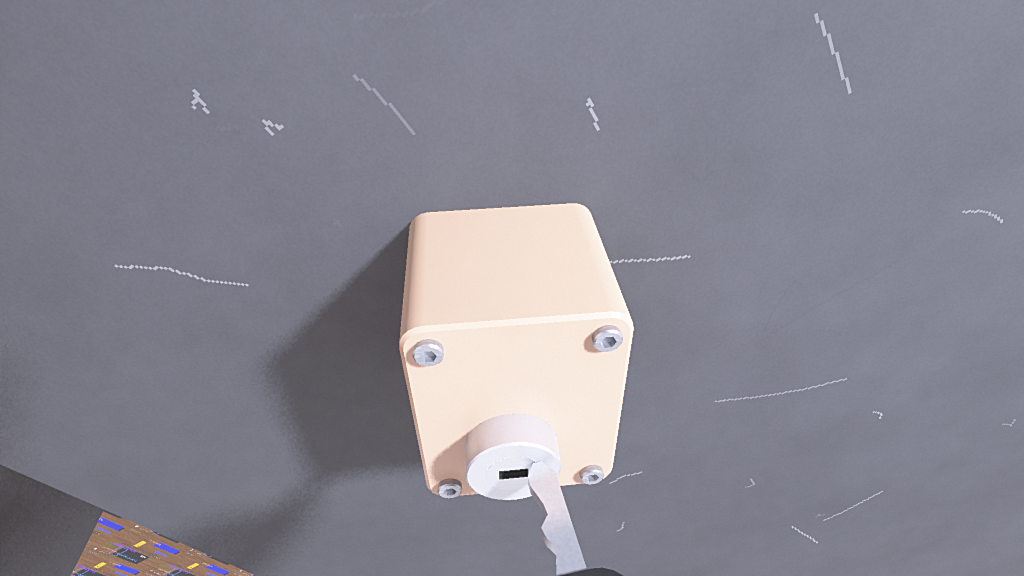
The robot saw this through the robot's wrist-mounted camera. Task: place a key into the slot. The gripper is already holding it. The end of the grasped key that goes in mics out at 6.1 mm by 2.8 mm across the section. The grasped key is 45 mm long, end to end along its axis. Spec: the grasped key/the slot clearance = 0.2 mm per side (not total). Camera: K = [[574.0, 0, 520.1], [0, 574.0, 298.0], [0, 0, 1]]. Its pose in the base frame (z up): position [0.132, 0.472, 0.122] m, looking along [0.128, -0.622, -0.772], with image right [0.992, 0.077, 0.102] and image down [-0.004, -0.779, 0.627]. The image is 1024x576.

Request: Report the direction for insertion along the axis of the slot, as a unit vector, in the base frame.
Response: [0.00, 0.00, -1.00]
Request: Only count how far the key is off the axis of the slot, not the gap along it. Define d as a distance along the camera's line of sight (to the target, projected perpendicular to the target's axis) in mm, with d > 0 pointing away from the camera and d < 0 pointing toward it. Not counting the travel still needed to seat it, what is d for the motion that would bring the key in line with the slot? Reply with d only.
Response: 2.0
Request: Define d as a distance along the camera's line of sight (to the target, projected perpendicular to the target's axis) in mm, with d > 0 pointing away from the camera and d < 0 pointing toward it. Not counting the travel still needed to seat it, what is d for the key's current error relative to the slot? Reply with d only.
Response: -2.0
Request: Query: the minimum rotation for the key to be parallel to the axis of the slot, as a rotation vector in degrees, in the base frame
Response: [3, -6, 0]
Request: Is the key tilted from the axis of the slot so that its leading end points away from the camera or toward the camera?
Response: away
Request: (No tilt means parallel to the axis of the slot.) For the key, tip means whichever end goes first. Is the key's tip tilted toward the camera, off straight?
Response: No.
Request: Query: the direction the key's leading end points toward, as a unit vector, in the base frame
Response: [-0.11, -0.06, -0.99]
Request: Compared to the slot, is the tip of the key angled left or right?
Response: Left.
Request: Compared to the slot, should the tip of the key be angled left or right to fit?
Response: Right.
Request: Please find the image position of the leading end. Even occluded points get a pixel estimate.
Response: (537, 466)
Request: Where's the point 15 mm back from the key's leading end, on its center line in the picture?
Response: (556, 529)
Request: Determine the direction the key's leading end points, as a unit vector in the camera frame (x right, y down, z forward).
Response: [-0.22, -0.57, 0.79]
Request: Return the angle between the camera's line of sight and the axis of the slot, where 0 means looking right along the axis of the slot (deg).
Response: 56 deg
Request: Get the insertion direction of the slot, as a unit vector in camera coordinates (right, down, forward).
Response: [-0.10, -0.63, 0.77]
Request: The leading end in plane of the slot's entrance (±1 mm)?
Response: yes
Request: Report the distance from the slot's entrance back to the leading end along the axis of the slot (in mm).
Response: 0.3 mm
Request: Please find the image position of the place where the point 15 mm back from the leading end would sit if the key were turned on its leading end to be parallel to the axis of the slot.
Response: (547, 532)
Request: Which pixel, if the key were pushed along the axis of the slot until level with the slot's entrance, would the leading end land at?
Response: (537, 465)
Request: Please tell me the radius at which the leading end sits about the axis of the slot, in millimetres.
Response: 5.6 mm
